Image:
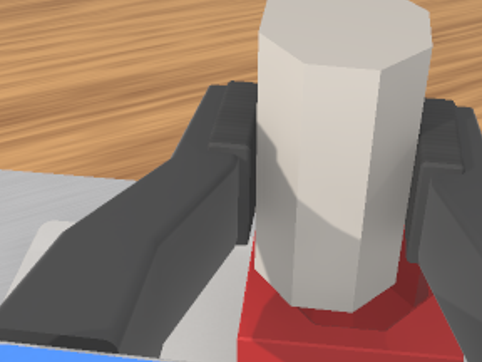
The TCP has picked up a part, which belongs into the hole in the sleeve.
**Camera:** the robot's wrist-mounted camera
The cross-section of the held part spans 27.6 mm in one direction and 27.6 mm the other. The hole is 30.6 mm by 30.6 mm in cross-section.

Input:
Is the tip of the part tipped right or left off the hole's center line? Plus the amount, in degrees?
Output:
0°
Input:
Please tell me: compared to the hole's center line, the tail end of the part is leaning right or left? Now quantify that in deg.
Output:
0°
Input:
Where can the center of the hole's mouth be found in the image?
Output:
(351, 262)
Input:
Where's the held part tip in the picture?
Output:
(326, 254)
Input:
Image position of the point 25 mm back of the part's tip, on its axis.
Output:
(334, 158)
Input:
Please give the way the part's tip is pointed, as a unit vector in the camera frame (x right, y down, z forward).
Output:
[-0.04, 0.85, 0.53]
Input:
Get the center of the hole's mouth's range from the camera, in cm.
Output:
16.3 cm
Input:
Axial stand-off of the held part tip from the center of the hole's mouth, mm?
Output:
1.8 mm
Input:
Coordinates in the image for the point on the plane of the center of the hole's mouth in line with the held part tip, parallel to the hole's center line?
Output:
(325, 260)
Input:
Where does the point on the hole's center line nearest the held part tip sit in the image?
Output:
(352, 256)
